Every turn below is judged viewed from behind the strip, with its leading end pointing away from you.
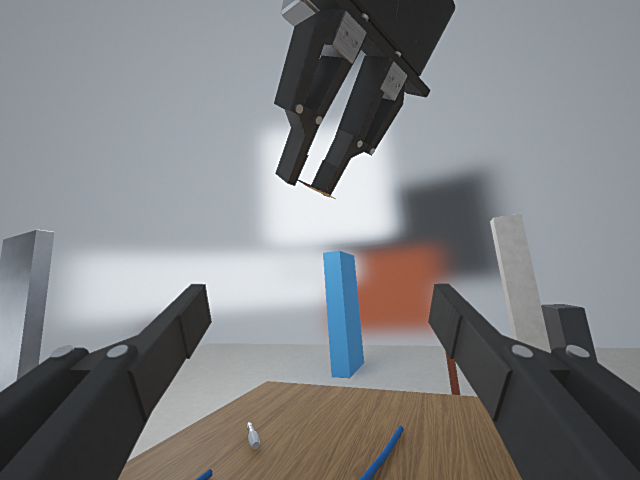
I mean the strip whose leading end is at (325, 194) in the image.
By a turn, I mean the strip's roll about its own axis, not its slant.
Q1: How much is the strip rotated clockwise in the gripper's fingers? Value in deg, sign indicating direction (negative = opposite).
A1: -4.3
